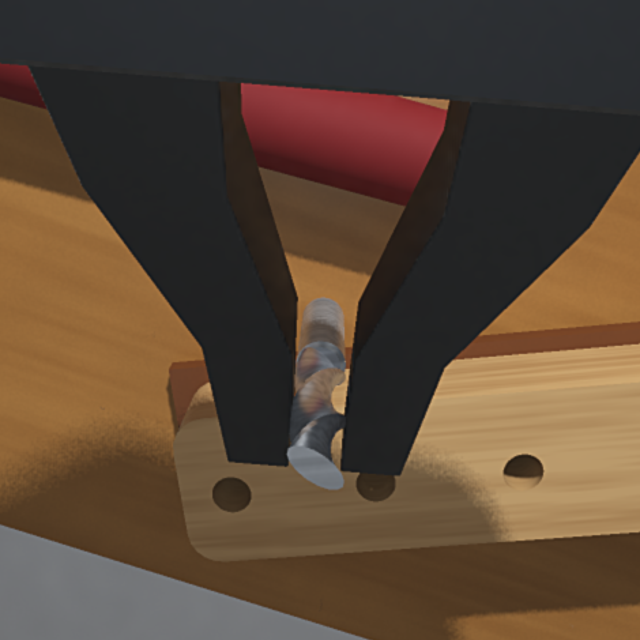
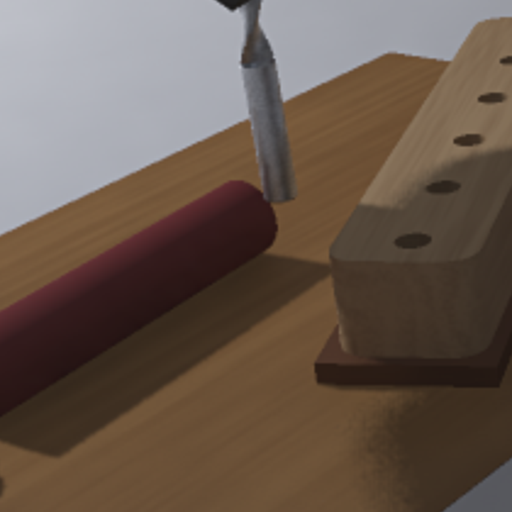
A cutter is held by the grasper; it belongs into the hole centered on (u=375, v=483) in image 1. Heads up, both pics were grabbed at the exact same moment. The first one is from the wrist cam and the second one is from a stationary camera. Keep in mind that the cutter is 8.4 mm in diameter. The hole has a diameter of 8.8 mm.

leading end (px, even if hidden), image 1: (323, 317)
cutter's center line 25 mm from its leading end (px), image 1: (321, 349)
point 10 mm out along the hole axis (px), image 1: (377, 504)
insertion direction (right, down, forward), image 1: [0.03, -0.39, 0.92]
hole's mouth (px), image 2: (443, 187)
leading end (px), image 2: (281, 198)
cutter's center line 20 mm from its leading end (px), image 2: (268, 121)
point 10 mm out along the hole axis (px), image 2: (439, 149)
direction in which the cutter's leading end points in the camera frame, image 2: [0.11, 0.90, 0.42]
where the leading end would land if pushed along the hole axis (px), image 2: (281, 199)
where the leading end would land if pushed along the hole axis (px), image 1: (323, 316)
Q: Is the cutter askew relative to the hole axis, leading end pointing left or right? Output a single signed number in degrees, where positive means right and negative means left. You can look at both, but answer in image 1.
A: -0.8
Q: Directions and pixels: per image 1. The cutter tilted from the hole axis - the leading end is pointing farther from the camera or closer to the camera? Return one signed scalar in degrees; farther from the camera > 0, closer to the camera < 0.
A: 2.3
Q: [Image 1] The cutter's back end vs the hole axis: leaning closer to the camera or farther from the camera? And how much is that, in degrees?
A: 2.3 degrees closer
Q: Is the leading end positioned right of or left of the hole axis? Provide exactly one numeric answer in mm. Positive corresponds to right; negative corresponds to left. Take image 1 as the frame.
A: -11.0
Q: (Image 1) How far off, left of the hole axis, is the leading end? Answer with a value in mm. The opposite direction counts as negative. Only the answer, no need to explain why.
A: 11.0
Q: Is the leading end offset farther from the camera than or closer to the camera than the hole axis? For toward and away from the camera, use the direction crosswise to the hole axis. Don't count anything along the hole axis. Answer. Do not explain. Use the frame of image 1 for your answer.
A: closer
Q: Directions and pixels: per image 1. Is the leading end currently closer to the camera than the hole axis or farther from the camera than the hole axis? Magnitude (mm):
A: 38.1 mm closer
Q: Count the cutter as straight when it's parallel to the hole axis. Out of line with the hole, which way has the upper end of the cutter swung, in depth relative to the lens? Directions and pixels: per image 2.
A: Away from the lens
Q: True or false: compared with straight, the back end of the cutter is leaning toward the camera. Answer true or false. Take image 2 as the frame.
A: false
